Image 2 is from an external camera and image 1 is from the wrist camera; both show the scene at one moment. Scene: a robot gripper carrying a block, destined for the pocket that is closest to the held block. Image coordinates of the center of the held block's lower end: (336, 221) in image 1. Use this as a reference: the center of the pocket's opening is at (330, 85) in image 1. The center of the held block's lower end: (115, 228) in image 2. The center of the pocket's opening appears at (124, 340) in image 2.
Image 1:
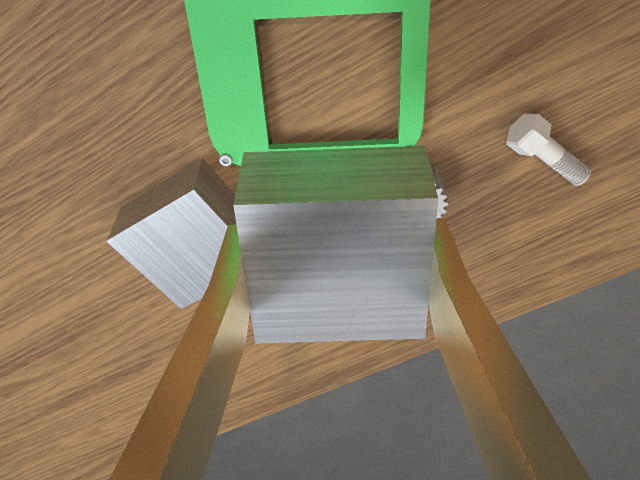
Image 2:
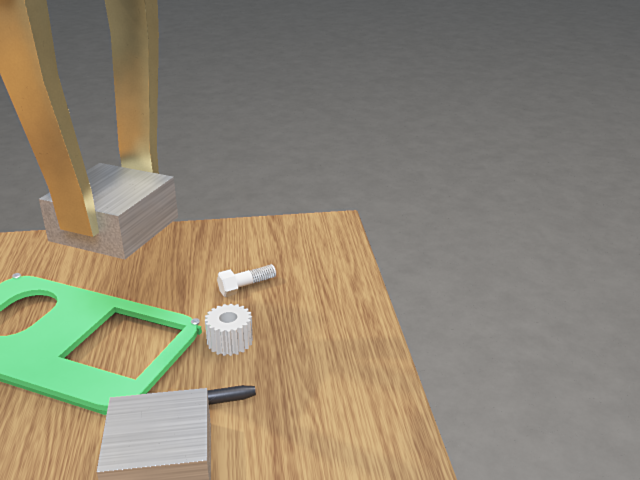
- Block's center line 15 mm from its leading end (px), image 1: (337, 252)
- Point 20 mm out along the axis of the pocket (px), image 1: (331, 108)
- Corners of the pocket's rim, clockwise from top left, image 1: (253, 19), (402, 11), (398, 143), (268, 149)
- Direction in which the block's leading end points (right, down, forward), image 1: [0.00, -0.62, 0.78]
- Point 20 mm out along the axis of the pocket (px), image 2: (119, 314)
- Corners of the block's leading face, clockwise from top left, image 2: (48, 241), (106, 202), (178, 217), (125, 259)
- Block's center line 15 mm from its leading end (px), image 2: (111, 205)
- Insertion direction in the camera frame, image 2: [0.01, 0.87, 0.49]
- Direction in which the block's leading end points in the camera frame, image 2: [0.01, 0.87, 0.49]
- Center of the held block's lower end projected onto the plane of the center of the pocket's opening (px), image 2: (134, 343)
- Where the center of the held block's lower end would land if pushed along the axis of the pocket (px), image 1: (332, 102)
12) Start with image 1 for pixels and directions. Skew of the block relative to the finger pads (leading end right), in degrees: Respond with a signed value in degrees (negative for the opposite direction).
0
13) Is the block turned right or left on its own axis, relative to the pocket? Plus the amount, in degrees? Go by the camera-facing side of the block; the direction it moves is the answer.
1 degree right
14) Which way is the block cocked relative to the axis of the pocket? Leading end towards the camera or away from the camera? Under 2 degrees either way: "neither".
neither
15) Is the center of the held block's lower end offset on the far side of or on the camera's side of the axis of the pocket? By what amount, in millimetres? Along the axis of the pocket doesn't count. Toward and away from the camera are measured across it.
7.3 mm to the far side
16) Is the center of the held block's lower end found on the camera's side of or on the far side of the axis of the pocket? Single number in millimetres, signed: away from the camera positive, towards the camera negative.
7.3
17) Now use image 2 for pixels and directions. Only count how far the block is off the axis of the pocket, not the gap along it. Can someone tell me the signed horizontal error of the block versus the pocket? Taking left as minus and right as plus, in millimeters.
+5.7 mm
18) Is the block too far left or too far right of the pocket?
right
